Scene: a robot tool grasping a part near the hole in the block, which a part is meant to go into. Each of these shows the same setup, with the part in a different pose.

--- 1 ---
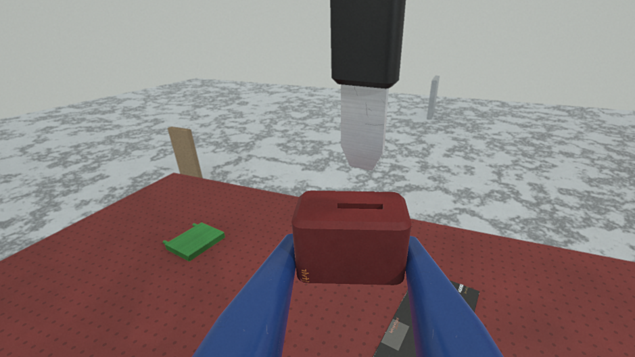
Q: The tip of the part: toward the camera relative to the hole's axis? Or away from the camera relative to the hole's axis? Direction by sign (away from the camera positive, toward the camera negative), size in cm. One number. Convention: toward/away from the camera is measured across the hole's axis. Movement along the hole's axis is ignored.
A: 0.50

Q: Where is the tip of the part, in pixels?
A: (361, 168)

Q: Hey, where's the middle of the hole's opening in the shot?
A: (360, 206)

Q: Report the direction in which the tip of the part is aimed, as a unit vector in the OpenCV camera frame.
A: [0.00, 0.87, 0.49]

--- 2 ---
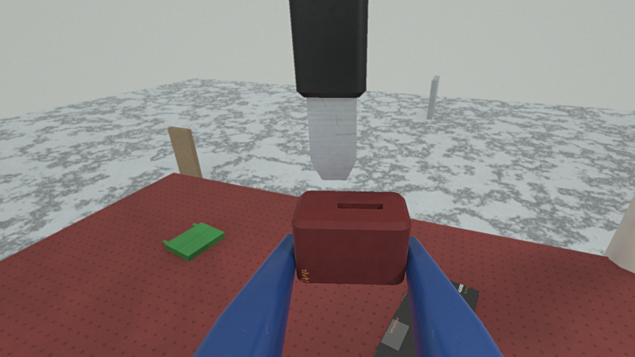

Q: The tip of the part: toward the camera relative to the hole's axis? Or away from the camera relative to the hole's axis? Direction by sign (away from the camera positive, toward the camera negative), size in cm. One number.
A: 0.05

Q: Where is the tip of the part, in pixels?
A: (334, 179)

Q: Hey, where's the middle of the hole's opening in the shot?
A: (360, 206)

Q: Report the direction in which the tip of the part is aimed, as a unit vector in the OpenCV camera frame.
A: [0.01, 0.88, 0.48]

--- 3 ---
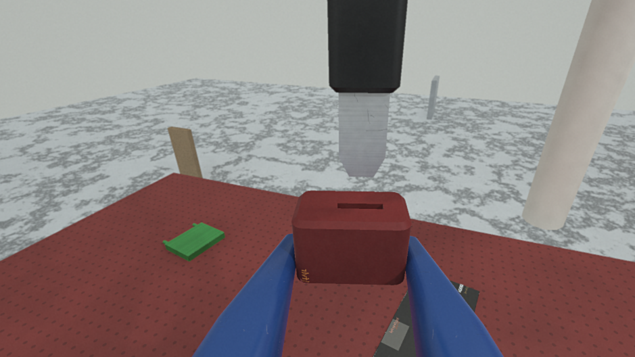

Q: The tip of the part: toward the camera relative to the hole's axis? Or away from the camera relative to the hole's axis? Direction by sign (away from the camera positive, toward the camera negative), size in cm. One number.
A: 0.00

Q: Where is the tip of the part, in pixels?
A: (361, 176)

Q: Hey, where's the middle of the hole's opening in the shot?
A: (360, 206)

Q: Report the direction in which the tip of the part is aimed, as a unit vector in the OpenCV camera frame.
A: [0.00, 0.87, 0.49]

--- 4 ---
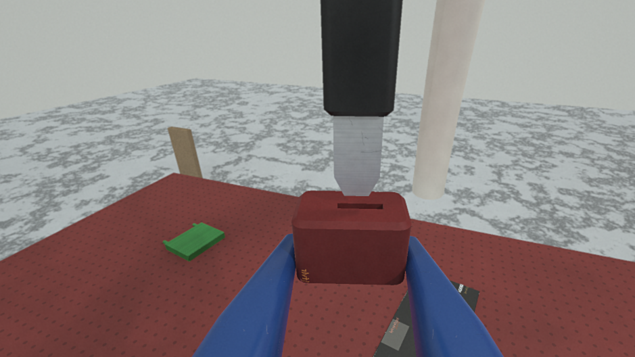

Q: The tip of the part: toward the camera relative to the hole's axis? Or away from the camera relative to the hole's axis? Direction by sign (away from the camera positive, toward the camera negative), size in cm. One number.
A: -0.24

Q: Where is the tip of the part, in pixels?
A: (356, 195)

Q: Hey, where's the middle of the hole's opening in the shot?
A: (360, 206)

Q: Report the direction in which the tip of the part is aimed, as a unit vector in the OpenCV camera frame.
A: [0.00, 0.87, 0.49]

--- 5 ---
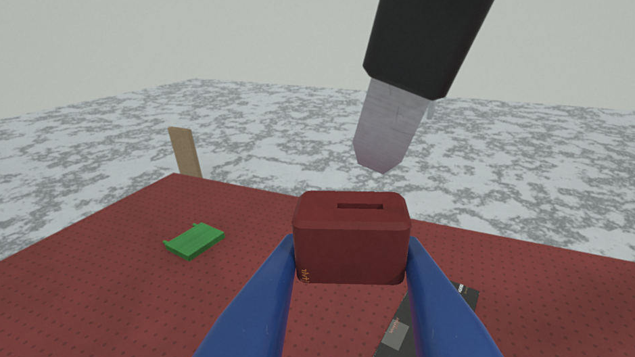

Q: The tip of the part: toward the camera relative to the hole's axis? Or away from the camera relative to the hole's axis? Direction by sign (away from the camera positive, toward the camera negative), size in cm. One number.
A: -0.94

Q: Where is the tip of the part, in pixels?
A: (370, 168)

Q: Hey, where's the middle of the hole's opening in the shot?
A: (360, 206)

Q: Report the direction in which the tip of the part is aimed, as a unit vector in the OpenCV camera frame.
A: [-0.21, 0.67, 0.72]

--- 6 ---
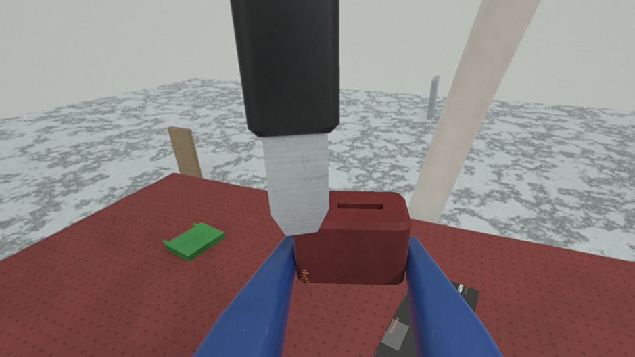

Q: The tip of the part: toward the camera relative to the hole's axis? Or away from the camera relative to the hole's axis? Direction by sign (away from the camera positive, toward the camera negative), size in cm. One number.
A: -2.77

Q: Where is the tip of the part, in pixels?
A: (301, 232)

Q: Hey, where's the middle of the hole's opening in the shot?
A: (360, 206)

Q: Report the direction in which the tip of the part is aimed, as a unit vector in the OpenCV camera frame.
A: [0.00, 0.90, 0.44]

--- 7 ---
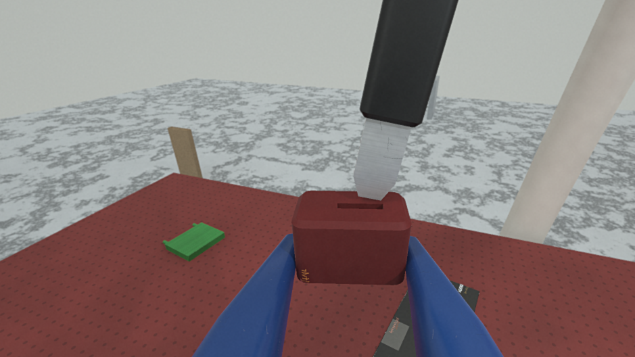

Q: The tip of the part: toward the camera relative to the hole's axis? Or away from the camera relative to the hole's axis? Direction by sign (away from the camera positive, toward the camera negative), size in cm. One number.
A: 0.31

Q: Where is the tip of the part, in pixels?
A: (369, 197)

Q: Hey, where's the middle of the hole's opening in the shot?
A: (360, 206)

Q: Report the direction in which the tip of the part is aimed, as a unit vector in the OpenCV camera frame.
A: [-0.20, 0.90, 0.38]

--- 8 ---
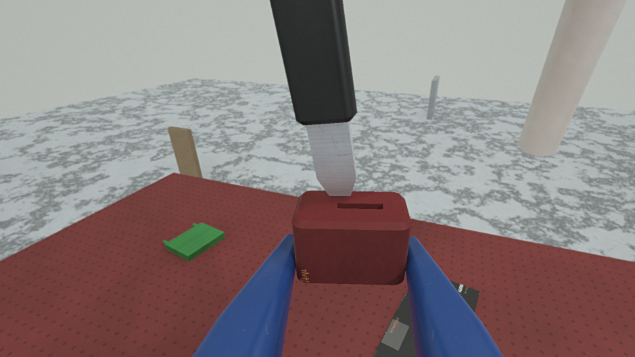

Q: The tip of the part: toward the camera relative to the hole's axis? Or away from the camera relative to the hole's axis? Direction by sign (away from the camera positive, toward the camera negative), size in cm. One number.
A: 0.65

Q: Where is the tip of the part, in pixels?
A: (340, 195)

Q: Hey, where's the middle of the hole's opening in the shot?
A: (360, 206)

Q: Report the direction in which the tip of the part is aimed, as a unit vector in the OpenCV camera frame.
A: [0.15, 0.89, 0.43]
